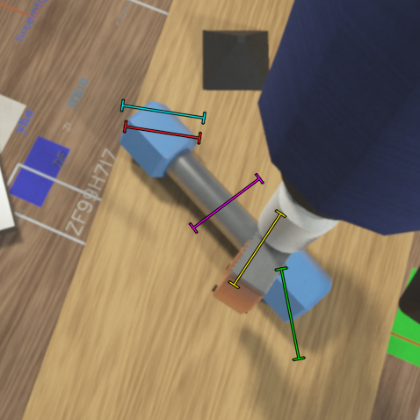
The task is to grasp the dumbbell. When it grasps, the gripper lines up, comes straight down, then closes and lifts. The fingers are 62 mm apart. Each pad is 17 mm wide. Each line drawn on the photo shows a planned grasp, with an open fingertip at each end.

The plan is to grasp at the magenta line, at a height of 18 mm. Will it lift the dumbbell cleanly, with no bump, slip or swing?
Yes
